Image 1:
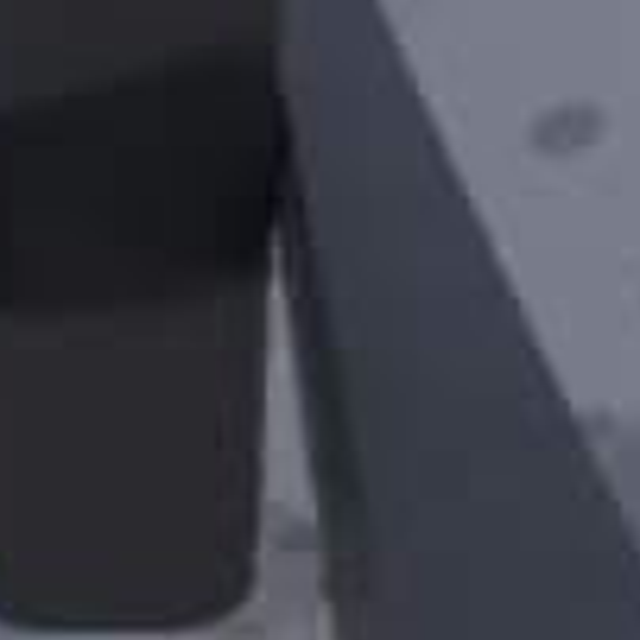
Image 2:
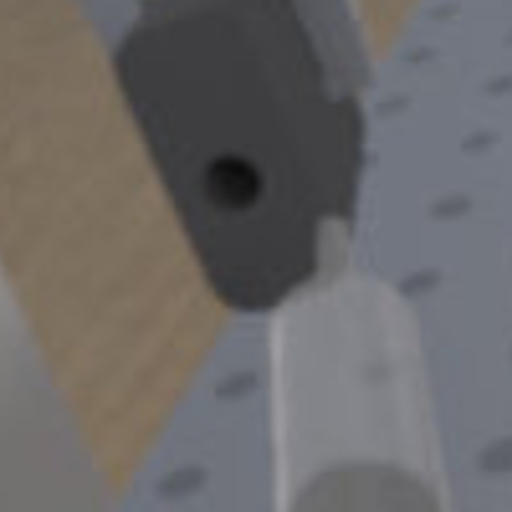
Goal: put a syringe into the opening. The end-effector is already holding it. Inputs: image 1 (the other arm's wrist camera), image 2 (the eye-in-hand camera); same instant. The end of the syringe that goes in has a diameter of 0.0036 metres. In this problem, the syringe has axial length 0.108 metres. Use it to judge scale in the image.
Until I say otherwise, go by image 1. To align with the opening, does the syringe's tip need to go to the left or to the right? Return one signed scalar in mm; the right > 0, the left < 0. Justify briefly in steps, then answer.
Leading end at [245, 436], opening at [92, 410]
Gap along the axis ≈ 9.5 mm
Pushed straight in, it lands at [248, 347]
Its miss has a component of 155.1 px to the right
Scale that way ≈ 15.43 px/mm
Offset = 155.1 / 15.43 = 10.1 mm
So: -10.1
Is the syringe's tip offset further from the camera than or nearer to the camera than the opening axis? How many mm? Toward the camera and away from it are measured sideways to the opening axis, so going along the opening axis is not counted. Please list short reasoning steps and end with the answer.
Image 1: leading end at [245, 436], opening at [92, 410]
Image 2: leading end at [333, 228], opening at [232, 183]
Let g be the gap along the axis, d the offset away from image 1's camera, and s the offset to the right in image 1
s ≈ 10.1 mm
In image 1 it looks 2.3 mm out along the axis: 0.7 g - 0.72 d + 0.04 s = 2.3
In image 2 it looks 0.7 mm out along the axis: 0.34 g + 0.66 d - 0.67 s = 0.7
Solving: g = 9.4 mm, d = 6.5 mm
So: Further, 6.5 mm
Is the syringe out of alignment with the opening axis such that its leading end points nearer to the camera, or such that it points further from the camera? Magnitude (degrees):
Nearer, 11°
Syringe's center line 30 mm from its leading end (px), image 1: [242, 615]
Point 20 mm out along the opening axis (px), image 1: [96, 587]
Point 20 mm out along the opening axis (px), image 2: [208, 244]
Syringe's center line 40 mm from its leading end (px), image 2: [356, 455]
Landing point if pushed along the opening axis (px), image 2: [337, 199]
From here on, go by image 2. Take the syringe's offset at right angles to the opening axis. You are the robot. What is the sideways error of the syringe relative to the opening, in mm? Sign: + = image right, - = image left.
+11.9 mm
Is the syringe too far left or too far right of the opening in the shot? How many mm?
Right, 11.9 mm
